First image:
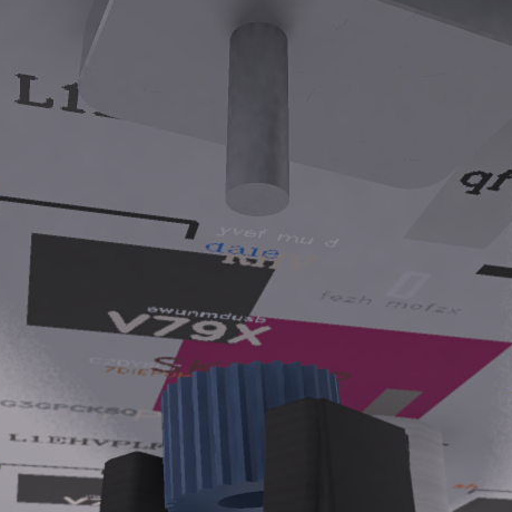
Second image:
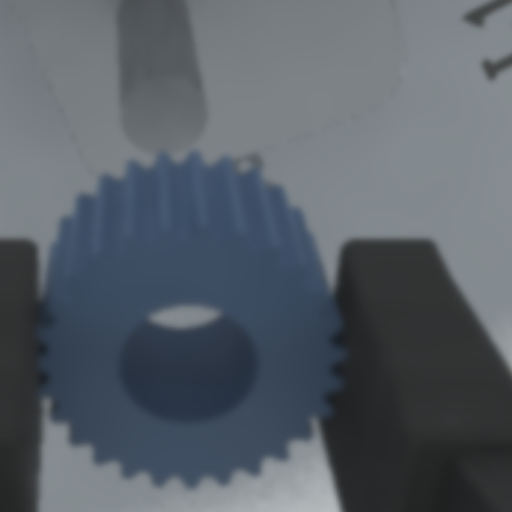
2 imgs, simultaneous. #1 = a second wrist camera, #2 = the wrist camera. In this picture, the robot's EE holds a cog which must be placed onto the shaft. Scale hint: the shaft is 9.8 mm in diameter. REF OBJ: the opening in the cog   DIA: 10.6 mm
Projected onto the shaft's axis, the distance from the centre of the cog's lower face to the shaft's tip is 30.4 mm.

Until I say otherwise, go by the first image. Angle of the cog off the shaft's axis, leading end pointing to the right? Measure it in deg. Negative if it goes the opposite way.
-5
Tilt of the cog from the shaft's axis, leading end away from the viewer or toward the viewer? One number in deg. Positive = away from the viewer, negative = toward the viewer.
-2
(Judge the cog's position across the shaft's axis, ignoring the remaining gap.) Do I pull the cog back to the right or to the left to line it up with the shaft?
right
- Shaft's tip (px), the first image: (257, 200)
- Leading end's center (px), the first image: (250, 390)
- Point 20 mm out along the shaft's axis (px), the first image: (256, 321)
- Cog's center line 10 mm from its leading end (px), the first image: (256, 464)
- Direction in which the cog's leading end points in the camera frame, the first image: [-0.11, -0.89, 0.44]
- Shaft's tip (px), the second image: (164, 116)
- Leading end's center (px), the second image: (181, 275)
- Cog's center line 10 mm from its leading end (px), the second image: (186, 335)
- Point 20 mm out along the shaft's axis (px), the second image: (174, 206)
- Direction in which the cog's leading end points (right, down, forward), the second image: [0.04, -0.45, 0.89]
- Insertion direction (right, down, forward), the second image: [0.01, -0.53, 0.85]
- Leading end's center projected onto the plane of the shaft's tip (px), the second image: (164, 124)
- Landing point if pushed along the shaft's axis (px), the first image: (252, 198)
